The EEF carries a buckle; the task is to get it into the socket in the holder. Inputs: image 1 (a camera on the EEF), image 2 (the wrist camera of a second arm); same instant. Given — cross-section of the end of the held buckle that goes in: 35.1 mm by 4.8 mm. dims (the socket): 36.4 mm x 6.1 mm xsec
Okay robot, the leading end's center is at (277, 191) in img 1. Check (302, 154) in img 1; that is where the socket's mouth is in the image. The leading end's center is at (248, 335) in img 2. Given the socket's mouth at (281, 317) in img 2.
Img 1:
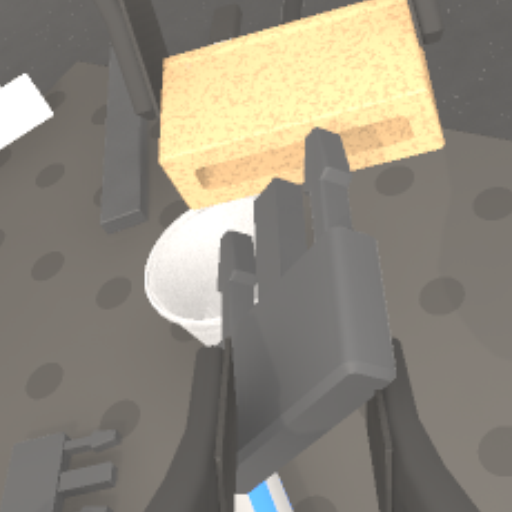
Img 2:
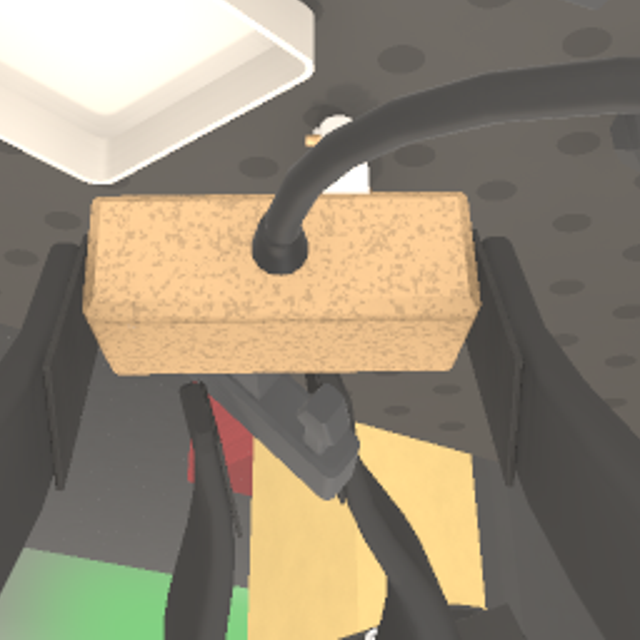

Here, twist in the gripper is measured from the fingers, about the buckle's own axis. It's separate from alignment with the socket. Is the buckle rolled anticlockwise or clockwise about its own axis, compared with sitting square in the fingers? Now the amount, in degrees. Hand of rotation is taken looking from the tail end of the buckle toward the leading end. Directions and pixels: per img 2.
32° clockwise
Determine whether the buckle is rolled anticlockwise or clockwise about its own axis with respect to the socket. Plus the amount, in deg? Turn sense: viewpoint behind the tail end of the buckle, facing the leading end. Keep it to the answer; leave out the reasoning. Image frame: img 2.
42° anticlockwise
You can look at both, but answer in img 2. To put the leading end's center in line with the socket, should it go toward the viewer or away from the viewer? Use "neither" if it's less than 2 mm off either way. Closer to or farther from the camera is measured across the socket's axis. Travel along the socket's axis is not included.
neither
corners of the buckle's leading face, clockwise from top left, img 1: (315, 125), (342, 135), (244, 247), (218, 240)
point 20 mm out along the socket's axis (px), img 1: (311, 255)
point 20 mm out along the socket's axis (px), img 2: (281, 359)
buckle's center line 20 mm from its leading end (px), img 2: (252, 373)
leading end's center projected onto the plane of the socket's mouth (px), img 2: (247, 320)
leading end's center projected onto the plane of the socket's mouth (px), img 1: (275, 160)
